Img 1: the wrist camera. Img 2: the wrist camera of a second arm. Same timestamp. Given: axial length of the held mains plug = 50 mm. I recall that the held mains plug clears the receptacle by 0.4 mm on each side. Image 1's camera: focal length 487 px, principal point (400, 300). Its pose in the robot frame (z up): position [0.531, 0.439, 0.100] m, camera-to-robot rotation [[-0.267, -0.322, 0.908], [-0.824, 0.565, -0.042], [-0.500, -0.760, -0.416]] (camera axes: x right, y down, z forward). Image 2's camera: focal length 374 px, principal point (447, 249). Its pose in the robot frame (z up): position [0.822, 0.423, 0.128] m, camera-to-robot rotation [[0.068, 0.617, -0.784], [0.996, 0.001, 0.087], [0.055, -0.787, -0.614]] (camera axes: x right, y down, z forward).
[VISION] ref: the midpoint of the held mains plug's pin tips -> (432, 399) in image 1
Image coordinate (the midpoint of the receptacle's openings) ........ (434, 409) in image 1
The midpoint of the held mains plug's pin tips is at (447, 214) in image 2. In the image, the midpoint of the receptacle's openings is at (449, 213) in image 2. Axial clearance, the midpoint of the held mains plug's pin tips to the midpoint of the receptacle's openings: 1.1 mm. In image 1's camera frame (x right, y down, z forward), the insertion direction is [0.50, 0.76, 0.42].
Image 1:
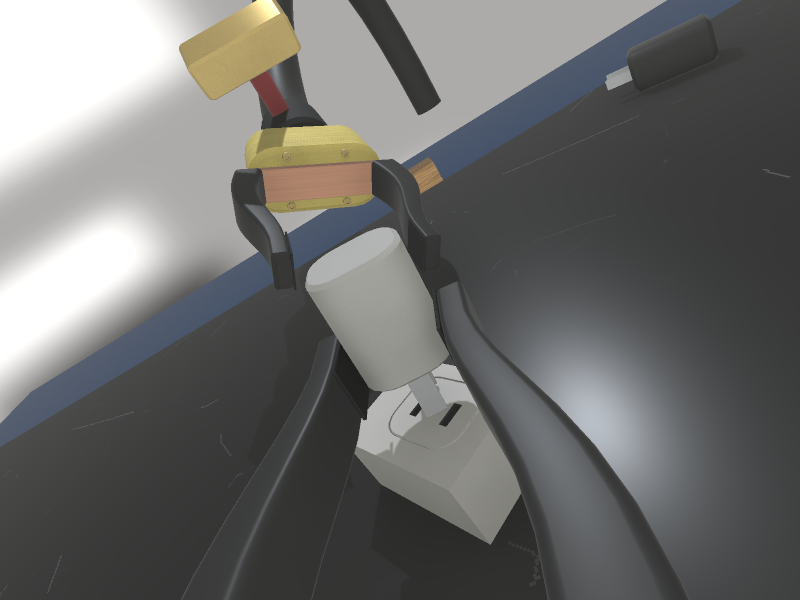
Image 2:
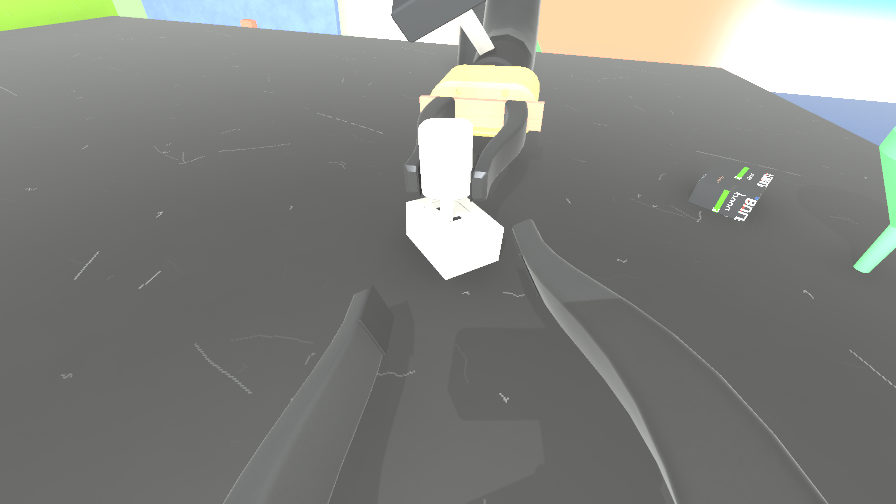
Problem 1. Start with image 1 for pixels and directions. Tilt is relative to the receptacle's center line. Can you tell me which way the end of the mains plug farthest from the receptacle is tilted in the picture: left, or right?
Right

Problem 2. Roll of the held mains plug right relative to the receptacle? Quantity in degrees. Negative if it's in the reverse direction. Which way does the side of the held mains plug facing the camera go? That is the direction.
-34

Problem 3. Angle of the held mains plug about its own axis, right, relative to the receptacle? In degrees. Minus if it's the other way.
-34

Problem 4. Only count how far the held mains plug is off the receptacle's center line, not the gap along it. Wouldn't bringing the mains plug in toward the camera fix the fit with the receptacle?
Yes

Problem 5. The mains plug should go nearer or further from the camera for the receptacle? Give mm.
Nearer, 3.1 mm.

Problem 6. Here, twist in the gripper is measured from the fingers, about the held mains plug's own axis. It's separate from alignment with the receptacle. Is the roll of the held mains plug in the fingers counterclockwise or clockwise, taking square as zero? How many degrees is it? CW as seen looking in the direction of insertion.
10 degrees counterclockwise

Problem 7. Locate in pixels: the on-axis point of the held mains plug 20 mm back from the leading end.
(402, 346)

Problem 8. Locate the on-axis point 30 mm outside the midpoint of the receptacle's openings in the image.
(380, 332)

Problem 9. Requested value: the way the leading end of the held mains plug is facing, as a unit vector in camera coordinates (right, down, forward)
[0.44, 0.80, 0.41]

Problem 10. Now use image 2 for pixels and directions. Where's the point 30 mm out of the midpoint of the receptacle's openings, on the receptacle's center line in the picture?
(452, 163)

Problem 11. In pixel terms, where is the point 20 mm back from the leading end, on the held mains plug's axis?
(446, 182)

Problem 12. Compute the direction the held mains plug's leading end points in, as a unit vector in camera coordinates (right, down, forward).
[0.02, 0.78, 0.62]

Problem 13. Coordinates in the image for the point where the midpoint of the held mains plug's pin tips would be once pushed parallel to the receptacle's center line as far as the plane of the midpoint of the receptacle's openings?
(447, 216)

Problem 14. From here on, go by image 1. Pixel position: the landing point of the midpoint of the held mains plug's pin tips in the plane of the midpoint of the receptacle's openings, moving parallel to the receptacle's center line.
(434, 401)

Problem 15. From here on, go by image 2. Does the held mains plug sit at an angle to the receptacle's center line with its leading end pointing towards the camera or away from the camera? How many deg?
1 degree away

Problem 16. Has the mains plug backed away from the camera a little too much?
No

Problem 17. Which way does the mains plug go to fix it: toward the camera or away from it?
Away from the camera, 3.3 mm.
